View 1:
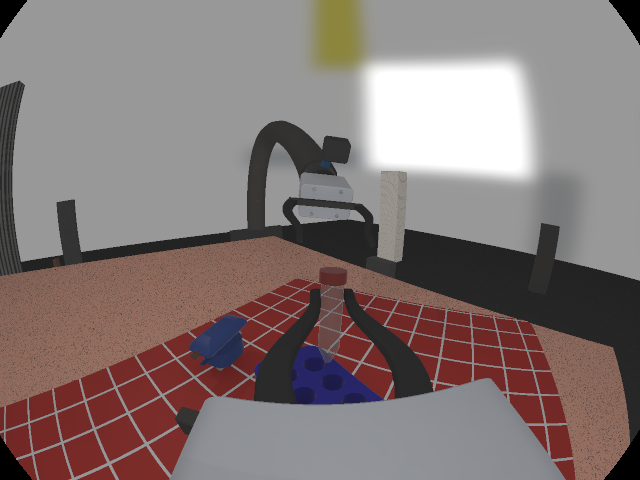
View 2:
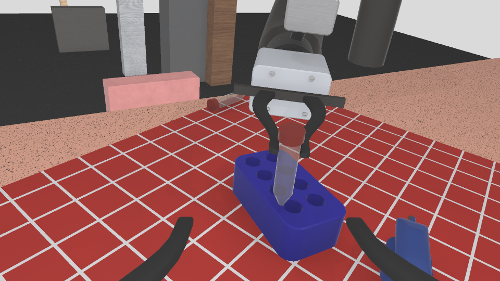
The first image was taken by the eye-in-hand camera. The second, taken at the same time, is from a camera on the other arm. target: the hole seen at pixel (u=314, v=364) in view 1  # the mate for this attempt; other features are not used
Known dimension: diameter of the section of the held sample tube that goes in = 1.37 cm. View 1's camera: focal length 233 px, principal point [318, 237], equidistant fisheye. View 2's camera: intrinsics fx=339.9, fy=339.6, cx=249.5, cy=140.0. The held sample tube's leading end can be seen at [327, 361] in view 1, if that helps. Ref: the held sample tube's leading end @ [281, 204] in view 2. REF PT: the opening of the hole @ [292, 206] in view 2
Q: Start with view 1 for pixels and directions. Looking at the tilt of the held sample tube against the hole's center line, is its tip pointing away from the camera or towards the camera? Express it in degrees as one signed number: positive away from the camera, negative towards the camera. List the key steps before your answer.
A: If it were straight, the held sample tube would be seen about 48° from end-on
It's seen about 54° from end-on
Its upper end leans 54 - 48 = 6° away from the camera, so its tip points towards the camera
So: -6
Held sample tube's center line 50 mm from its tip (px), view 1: [332, 293]
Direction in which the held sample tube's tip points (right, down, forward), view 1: [-0.04, 0.99, 0.10]
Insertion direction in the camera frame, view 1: [-0.01, 0.98, 0.21]
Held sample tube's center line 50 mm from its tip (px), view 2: [289, 148]
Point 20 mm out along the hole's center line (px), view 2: [297, 184]
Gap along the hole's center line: 1.4 mm
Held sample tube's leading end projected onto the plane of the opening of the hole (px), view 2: [280, 205]
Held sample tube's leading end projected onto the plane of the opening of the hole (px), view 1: [327, 363]
